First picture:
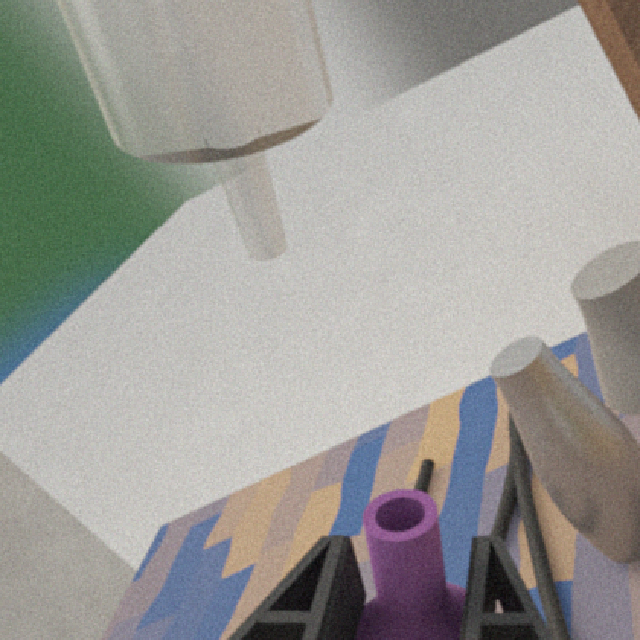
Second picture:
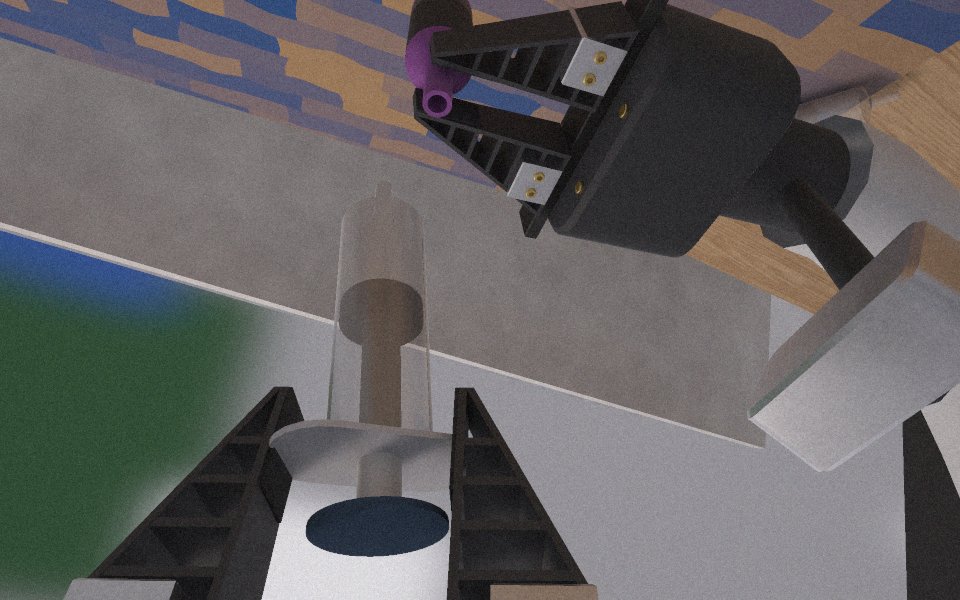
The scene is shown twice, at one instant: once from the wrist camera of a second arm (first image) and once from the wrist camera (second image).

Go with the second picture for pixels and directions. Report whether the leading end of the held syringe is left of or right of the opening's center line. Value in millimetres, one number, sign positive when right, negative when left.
-14

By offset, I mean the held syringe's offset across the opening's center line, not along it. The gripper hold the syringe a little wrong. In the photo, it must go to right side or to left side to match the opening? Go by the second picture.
Right side
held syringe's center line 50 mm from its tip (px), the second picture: [381, 313]

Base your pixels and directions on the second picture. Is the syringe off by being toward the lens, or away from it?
Away from the lens, 12 mm.

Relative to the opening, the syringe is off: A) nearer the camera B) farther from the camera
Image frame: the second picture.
B
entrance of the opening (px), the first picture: [400, 514]

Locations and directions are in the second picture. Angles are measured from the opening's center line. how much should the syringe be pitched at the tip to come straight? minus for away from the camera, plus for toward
-3°

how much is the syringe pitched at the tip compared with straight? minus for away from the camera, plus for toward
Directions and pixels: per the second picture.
+3°
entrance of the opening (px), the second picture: [437, 104]
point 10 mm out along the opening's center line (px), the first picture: [391, 457]
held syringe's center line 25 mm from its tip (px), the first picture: [204, 47]

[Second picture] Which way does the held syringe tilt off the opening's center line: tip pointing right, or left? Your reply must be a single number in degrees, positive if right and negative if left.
-4

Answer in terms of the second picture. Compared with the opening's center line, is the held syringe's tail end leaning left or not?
no
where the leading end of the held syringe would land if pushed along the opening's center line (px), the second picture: [392, 129]
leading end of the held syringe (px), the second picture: [383, 186]
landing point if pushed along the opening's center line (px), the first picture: [313, 454]
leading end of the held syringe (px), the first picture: [268, 249]
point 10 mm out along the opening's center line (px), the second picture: [436, 119]

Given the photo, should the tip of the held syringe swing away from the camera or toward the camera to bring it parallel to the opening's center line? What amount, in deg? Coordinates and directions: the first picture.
toward, 4°

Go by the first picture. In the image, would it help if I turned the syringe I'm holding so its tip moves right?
No

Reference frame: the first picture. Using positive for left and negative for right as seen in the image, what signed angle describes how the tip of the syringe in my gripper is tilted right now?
-4°
